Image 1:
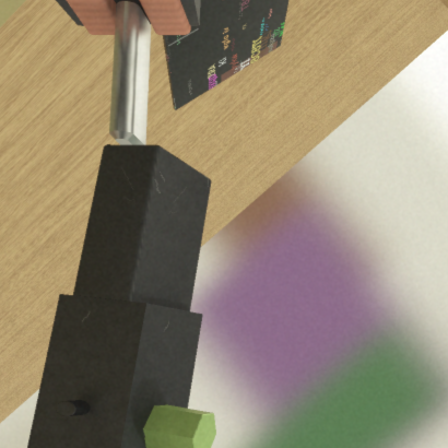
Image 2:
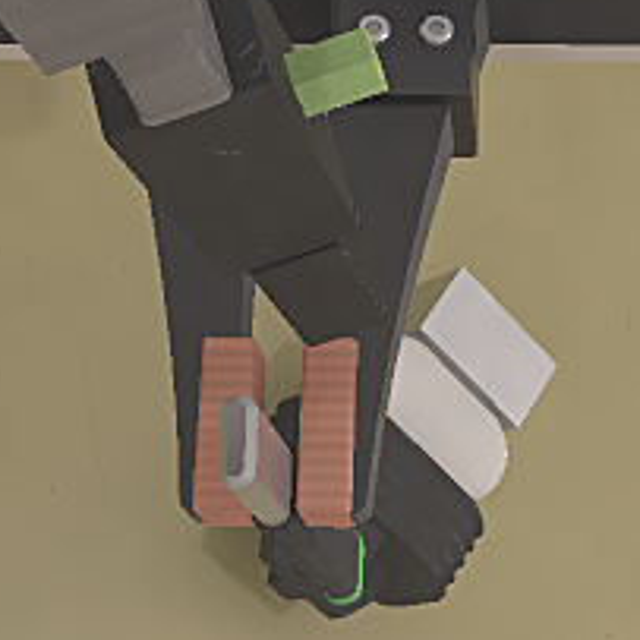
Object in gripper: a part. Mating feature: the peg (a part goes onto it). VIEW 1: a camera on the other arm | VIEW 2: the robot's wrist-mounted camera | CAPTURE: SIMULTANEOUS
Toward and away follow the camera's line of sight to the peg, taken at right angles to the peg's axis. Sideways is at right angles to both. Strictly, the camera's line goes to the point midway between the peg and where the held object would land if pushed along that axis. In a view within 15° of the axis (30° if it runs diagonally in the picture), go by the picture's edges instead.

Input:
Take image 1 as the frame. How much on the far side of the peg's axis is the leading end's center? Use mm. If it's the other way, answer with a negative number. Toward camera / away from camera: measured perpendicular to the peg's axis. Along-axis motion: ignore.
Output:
-18.7
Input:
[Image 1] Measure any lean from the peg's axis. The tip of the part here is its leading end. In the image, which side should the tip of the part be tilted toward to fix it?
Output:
Left
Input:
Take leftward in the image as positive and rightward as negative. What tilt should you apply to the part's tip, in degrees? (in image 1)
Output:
8°
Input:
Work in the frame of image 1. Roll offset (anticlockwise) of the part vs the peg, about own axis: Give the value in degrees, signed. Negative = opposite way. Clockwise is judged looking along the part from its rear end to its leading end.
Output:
18
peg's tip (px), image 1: (127, 145)
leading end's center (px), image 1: (161, 163)
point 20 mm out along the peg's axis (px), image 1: (122, 259)
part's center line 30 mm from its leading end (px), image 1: (122, 373)
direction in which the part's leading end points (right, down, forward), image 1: [0.12, -0.97, 0.20]
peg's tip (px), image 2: (235, 439)
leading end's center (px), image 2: (330, 271)
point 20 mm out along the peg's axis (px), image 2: (195, 391)
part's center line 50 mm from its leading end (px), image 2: (162, 25)
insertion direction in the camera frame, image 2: [0.00, 0.21, 0.98]
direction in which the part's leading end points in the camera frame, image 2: [0.12, 0.26, 0.96]
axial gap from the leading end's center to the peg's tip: 7.6 mm
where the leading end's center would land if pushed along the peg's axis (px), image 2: (339, 294)
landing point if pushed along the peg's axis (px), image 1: (163, 113)
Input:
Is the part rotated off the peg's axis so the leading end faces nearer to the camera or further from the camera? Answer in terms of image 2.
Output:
nearer
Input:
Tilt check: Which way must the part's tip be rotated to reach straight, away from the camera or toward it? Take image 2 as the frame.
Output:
The tip must be rotated 6° away from the camera.
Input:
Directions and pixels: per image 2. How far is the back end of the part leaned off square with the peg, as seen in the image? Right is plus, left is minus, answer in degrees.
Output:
-4°
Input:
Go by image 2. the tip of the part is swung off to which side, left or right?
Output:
right
